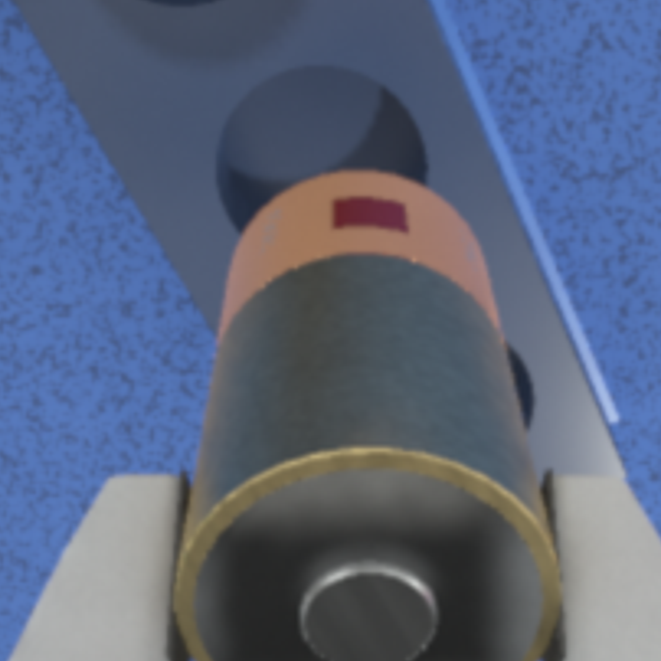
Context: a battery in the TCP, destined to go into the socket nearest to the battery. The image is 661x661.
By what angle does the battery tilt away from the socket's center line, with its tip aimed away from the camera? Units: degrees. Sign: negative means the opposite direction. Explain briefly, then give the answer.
If it were straight, the battery would be seen about 24° from end-on
It's seen about 26° from end-on
Its back end leans 26 - 24 = 2° away from the camera, so its tip points toward the camera
Answer: -2

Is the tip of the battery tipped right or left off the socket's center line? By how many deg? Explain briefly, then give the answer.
Tip at (358, 294)
50 mm back along its center line: (365, 533)
If it were straight, that would be at (354, 514)
The difference has a component of 12.5 px right
At about 10.81 px/mm, that's 12.5 / 10.81 = 1.2 mm
Its back end leans asin(1.2 / 50) = 1° that way, so its tip points left
Answer: Left, 1°
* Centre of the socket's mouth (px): (321, 174)
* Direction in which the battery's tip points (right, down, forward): [-0.02, -0.57, 0.82]
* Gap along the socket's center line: 46.9 mm
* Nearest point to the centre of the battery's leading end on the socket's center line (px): (310, 291)
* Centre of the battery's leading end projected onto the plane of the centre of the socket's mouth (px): (359, 177)
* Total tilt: 3°
